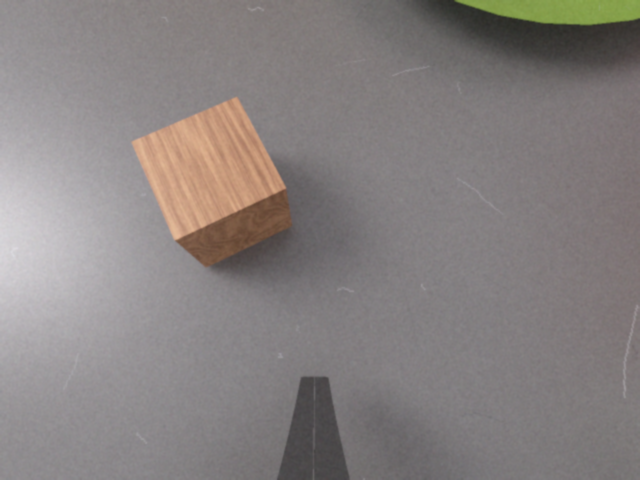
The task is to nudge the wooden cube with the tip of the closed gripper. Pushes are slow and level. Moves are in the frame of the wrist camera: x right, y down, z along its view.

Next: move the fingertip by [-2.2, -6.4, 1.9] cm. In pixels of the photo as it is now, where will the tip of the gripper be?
[251, 181]

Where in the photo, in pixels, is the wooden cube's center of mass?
[220, 188]

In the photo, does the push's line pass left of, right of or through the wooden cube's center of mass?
Right of it

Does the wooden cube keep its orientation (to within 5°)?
No.

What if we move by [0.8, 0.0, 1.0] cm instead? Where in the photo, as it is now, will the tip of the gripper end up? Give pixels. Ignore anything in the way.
[337, 372]

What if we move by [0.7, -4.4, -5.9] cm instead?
[350, 238]

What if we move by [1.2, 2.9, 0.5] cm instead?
[354, 469]
